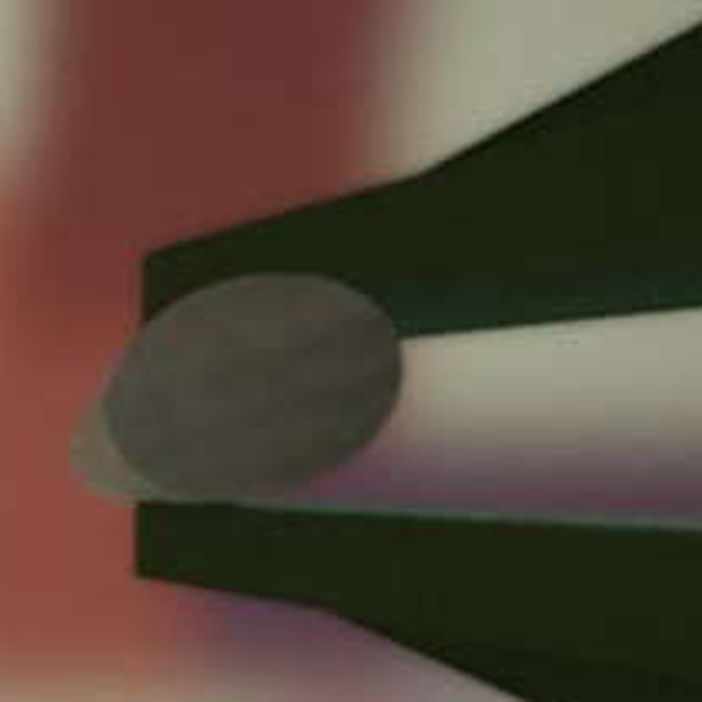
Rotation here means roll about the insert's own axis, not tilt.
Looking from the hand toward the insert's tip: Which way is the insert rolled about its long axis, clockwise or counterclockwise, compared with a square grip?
counterclockwise
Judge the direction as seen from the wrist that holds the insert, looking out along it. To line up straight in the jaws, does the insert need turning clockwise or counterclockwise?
clockwise
